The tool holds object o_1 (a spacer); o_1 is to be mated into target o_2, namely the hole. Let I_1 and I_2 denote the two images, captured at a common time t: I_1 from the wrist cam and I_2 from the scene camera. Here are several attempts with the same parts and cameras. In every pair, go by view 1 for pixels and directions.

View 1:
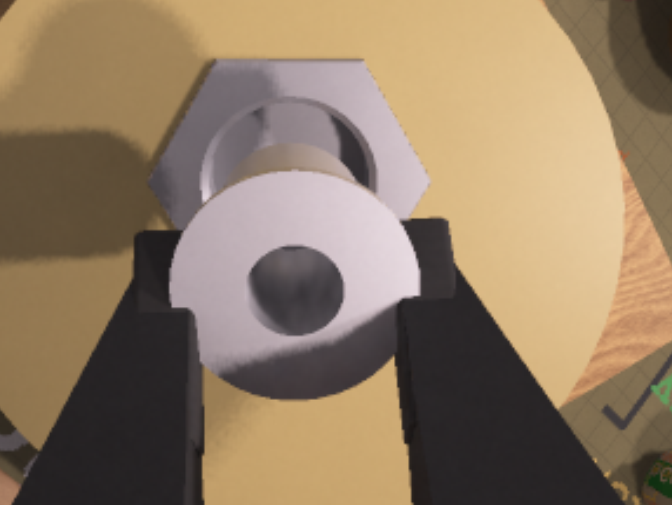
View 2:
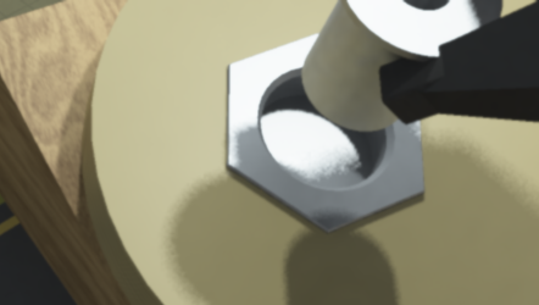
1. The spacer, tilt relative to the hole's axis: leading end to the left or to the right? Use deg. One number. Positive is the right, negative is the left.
0
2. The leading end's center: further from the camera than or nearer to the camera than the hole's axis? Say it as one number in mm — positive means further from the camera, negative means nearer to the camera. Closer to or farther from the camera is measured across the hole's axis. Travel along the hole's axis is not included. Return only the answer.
0
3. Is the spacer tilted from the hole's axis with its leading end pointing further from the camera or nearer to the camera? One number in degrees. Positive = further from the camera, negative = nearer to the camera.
0
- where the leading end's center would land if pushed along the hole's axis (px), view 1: (289, 183)
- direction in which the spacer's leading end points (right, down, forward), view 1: [-0.09, -0.13, 0.99]

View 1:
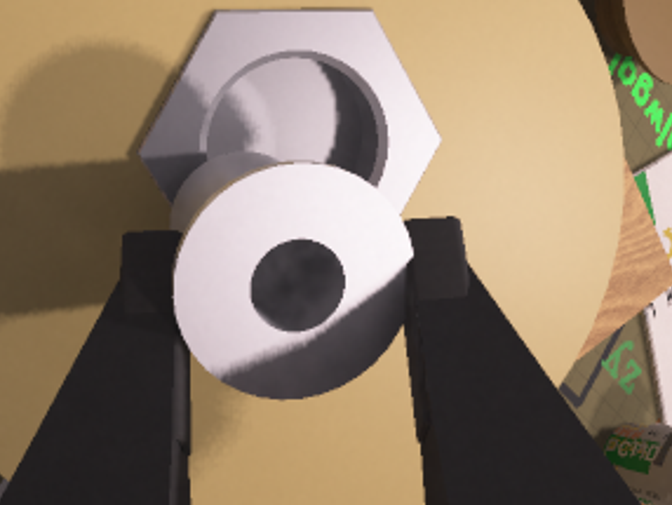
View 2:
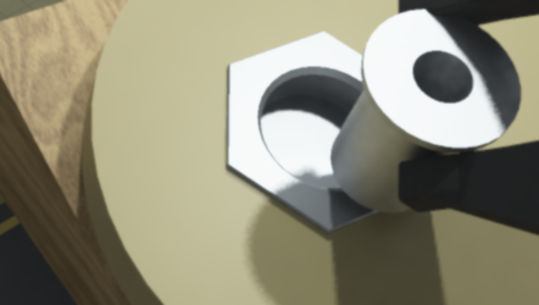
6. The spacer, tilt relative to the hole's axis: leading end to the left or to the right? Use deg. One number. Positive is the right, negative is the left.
-2
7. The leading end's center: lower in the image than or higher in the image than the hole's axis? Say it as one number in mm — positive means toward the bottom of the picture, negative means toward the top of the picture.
+11
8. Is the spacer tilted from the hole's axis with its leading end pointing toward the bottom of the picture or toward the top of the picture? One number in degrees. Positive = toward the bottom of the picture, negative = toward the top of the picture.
+2
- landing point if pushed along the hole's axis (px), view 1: (239, 218)
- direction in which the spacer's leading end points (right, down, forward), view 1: [-0.33, -0.06, 0.94]

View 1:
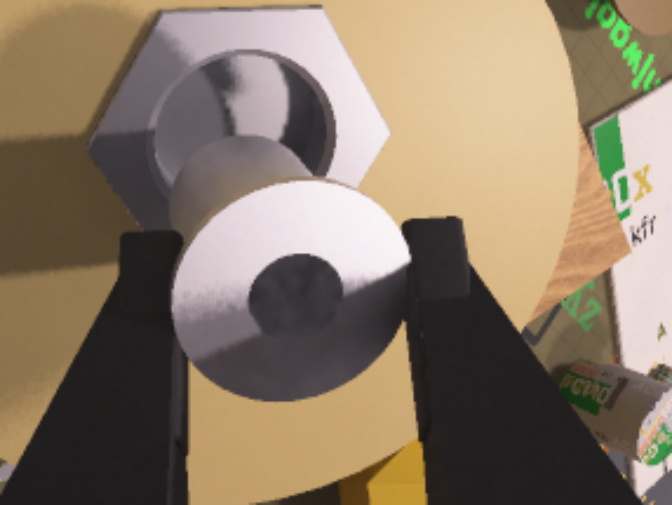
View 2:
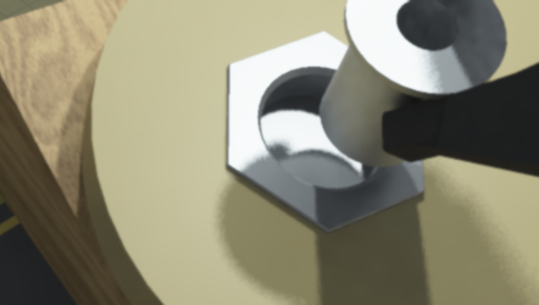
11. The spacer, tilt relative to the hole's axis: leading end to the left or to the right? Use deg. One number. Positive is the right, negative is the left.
-3
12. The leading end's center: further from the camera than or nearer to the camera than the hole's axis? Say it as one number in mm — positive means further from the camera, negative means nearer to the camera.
+7
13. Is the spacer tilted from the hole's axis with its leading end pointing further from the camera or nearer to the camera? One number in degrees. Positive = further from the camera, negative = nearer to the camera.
+2
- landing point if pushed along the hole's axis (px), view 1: (234, 186)
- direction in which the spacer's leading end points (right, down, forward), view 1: [-0.32, -0.21, 0.92]

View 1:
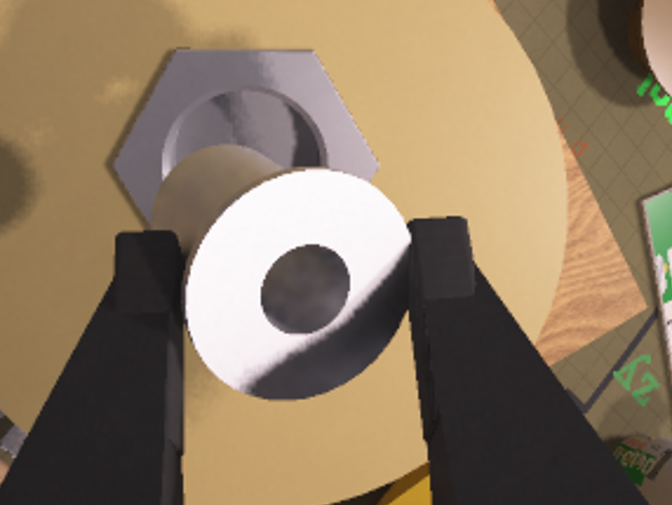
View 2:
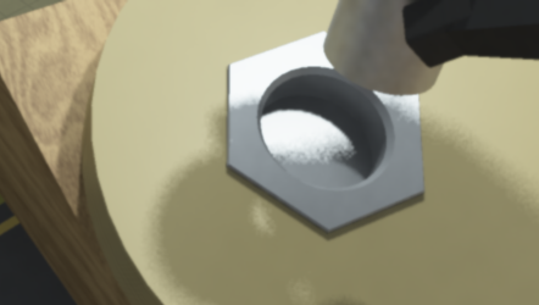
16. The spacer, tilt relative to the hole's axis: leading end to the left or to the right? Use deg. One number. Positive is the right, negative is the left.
-22
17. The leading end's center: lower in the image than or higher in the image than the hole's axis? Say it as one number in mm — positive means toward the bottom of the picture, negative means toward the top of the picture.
0
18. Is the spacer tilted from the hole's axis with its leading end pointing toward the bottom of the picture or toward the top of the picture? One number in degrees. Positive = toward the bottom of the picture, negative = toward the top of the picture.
-1
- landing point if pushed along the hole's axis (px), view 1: (231, 168)
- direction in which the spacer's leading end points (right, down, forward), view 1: [-0.45, -0.13, 0.88]

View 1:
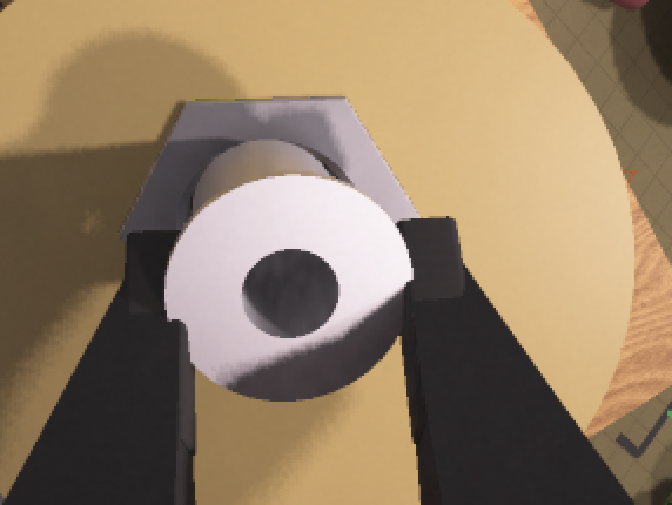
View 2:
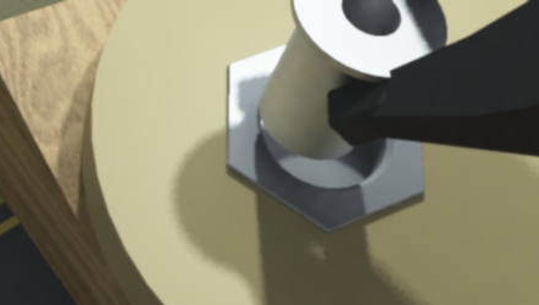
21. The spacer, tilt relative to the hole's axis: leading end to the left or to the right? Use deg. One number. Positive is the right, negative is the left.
-6
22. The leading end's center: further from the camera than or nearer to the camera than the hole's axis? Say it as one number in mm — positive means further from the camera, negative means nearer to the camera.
-5
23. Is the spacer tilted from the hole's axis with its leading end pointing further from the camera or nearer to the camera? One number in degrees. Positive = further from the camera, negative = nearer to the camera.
-2
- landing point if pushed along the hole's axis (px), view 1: (265, 202)
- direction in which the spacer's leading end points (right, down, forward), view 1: [-0.19, -0.16, 0.97]
